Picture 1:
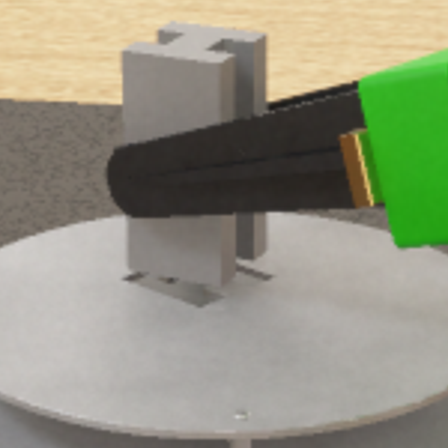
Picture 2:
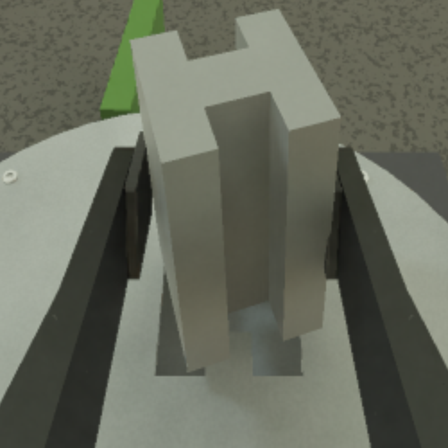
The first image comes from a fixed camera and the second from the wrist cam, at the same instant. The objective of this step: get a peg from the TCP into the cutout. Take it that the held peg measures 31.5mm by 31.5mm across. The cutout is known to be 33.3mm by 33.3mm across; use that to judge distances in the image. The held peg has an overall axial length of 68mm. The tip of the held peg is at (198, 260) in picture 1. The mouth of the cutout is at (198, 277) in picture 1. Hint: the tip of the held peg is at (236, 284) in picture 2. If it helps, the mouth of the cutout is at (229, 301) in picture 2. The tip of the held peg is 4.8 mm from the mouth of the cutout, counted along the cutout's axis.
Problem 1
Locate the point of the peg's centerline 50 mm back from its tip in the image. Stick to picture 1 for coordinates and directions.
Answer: (195, 102)

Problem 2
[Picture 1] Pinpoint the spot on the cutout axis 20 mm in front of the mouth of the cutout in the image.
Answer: (198, 215)

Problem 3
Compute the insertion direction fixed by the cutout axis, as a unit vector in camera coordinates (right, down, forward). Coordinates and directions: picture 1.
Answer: [0.01, 0.91, 0.42]

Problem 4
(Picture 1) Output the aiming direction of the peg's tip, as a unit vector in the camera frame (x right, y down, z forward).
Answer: [0.03, 0.90, 0.44]

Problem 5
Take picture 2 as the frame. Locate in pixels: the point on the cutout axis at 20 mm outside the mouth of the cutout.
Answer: (229, 252)

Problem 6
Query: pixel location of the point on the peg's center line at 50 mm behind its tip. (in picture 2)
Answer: (230, 143)

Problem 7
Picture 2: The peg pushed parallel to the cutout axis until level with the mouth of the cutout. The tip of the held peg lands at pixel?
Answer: (236, 295)

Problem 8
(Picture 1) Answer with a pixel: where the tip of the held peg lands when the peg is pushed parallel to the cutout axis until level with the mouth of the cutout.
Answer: (198, 274)

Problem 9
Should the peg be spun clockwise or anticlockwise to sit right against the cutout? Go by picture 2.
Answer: clockwise

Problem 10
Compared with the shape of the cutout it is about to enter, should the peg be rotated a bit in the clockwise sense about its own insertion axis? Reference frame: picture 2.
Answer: Yes

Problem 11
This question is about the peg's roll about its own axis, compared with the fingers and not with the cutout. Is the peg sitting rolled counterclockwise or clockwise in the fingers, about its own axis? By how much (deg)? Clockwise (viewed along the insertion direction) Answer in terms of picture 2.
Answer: Counterclockwise, 16.6 deg

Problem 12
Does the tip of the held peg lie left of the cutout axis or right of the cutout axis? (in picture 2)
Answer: Right

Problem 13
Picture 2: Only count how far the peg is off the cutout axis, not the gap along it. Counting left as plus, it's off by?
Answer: -1.7 mm

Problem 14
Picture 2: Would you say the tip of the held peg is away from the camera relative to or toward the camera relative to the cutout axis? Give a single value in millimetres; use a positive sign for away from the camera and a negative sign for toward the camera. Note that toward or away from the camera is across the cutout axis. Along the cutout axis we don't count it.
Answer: 1.6

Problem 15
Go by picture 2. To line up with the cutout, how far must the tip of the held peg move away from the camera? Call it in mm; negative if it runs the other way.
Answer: -1.6

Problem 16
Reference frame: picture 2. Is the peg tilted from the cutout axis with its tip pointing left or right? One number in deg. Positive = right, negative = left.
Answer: 1.5

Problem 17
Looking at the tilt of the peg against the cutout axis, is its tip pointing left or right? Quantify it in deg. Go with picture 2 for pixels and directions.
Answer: Right, 1.5 deg
